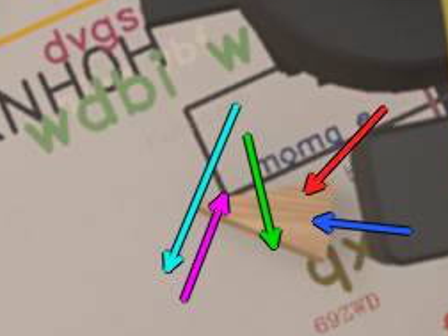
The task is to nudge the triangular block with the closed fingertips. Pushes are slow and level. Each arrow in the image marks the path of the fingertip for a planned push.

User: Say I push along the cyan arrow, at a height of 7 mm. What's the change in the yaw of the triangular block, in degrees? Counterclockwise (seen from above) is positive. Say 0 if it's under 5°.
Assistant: 35

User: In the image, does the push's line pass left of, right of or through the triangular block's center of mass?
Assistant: Left of it

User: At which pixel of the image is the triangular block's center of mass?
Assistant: [282, 217]
